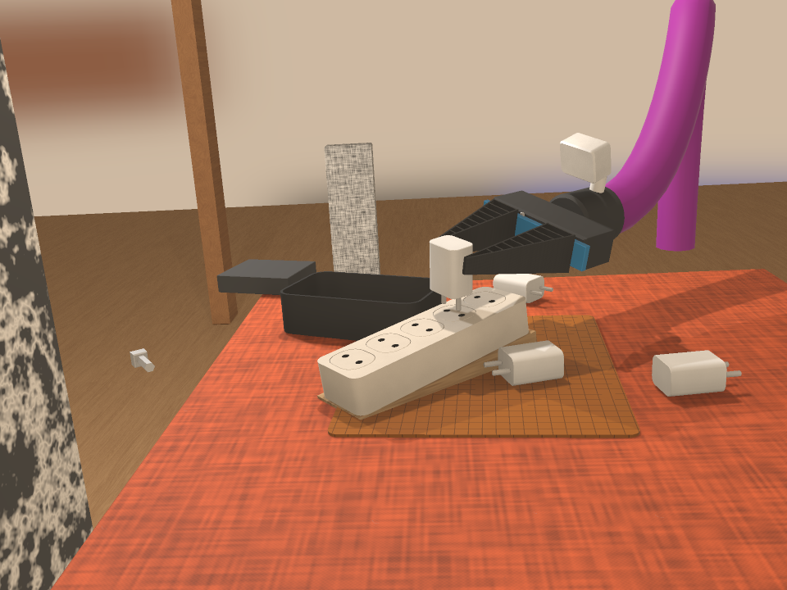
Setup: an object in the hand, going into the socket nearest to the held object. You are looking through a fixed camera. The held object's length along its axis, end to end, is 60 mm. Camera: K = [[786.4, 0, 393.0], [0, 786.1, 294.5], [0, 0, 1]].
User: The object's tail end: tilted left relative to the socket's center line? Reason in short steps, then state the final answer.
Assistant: Leading end at (451, 306)
50 mm back along its center line: (450, 253)
If it were straight, that would be at (444, 252)
The difference has a component of 6.7 px right
At about 1.18 px/mm, that's 6.7 / 1.18 = 5.7 mm
Its tail end leans asin(5.7 / 50) = 7° that way, so its leading end points left
=> no
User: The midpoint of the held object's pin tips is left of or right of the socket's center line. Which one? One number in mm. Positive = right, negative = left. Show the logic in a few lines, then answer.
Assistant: Leading end at (451, 306), socket at (454, 312)
Gap along the axis ≈ 4.0 mm
Pushed straight in, it lands at (451, 310)
Its miss has a component of 2.2 px left
Scale that way ≈ 1.15 px/mm
Offset = 2.2 / 1.15 = 1.9 mm
=> -1.9
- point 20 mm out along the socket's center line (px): (451, 291)
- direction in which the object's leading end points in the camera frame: [0.03, 0.91, 0.41]
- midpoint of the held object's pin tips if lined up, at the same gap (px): (453, 308)
